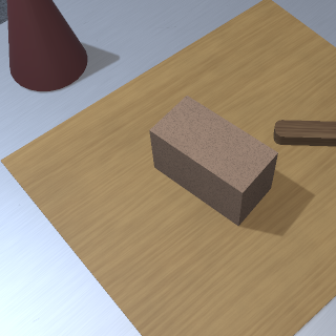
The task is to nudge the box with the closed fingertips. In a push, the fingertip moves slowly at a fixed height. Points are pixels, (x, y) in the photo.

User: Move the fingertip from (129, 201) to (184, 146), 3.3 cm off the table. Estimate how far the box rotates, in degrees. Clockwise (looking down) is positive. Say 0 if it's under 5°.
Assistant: 21
